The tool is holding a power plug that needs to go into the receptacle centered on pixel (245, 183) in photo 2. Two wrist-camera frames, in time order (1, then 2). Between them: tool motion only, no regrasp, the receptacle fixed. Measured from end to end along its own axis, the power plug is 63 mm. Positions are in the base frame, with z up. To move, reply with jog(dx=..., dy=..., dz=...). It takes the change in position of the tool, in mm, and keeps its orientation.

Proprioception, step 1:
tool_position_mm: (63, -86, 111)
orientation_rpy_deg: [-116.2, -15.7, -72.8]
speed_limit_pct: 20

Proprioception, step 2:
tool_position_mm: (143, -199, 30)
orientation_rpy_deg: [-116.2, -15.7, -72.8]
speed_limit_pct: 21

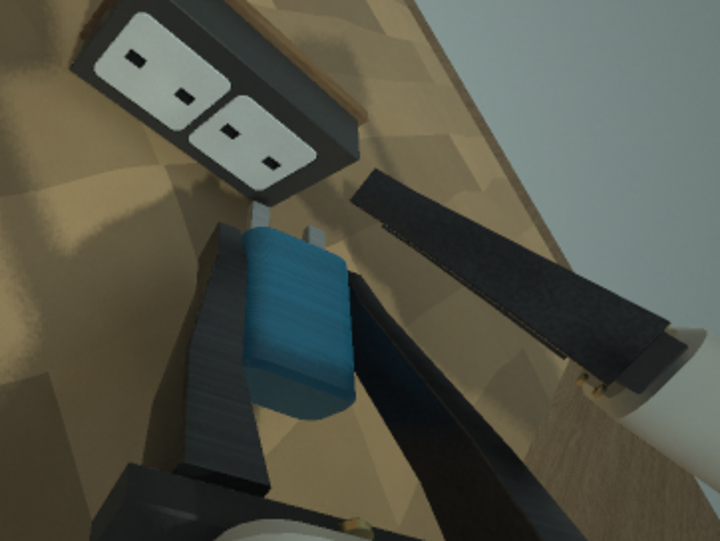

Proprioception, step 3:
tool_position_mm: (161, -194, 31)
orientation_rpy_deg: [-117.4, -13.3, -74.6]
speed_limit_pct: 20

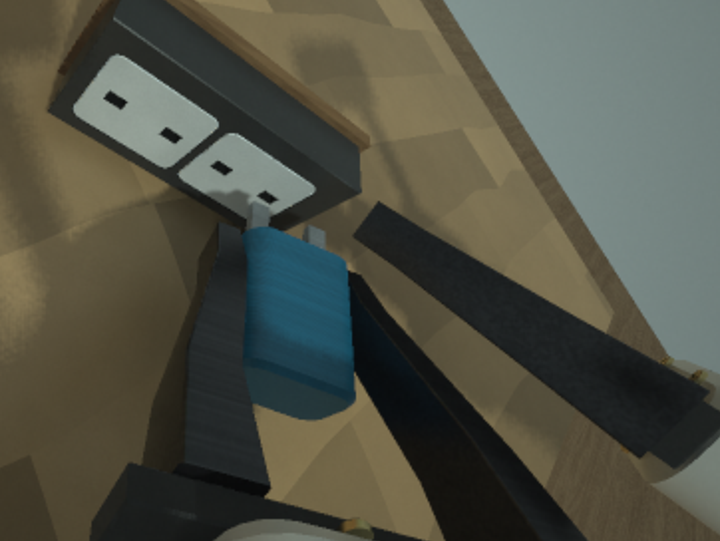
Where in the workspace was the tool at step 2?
(143, -199, 30)
